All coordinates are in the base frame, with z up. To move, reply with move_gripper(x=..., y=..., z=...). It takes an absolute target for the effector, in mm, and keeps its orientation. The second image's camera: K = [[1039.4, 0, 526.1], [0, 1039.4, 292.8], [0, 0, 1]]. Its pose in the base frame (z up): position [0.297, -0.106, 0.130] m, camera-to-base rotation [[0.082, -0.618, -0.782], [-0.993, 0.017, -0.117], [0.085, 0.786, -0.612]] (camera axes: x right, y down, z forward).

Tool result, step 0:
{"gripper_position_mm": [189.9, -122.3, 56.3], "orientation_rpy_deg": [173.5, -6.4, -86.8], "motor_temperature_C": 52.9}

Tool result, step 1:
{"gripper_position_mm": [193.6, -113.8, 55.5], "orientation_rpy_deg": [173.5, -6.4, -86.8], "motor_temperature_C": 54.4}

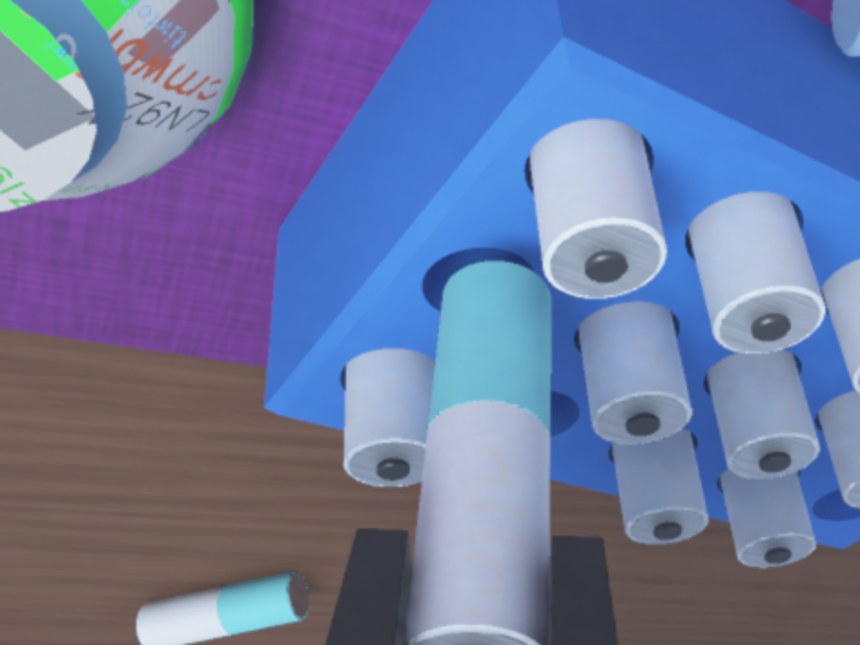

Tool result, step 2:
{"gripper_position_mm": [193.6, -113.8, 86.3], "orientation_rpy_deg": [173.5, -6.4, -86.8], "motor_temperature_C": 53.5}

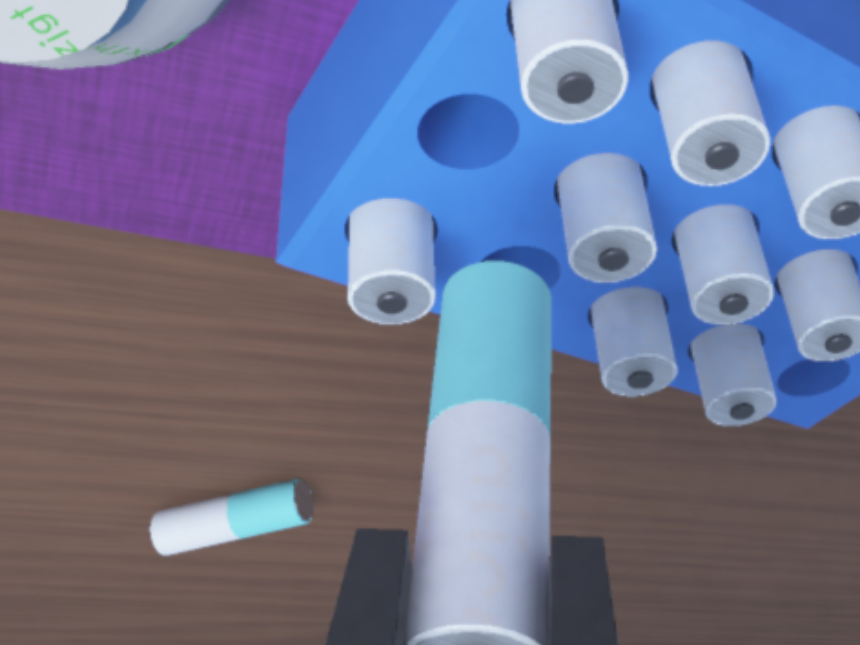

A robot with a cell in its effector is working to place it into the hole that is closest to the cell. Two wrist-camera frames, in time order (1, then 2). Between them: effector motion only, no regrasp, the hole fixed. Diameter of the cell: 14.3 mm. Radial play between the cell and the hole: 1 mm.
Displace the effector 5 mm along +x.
move_gripper(x=198.6, y=-113.8, z=86.3)
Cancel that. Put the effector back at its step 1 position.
move_gripper(x=193.6, y=-113.8, z=55.5)
